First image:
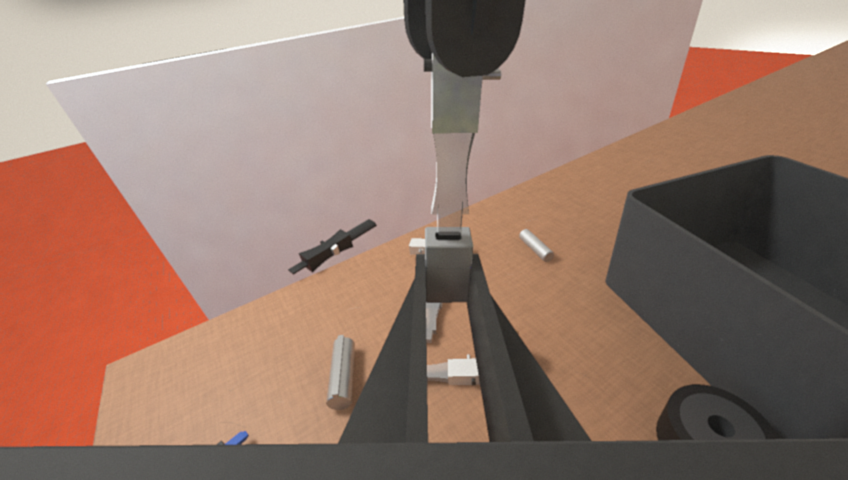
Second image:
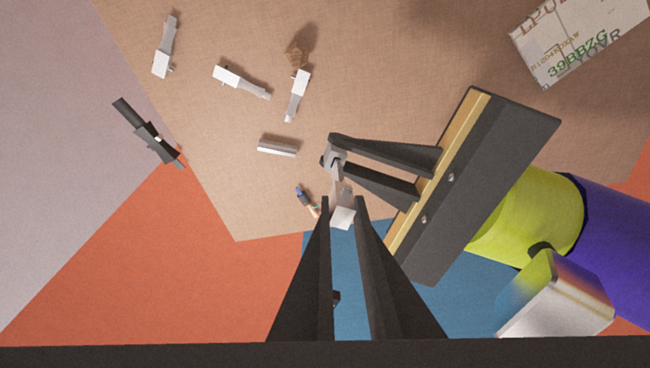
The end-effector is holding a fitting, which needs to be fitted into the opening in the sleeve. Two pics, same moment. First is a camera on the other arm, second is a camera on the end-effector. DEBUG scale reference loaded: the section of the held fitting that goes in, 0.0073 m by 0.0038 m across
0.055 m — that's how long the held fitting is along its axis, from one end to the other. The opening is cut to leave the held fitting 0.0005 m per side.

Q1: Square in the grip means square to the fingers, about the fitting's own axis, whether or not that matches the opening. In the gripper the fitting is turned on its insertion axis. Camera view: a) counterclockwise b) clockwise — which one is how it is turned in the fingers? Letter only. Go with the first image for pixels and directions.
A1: b
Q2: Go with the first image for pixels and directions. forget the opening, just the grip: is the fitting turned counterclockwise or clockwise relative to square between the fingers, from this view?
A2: clockwise
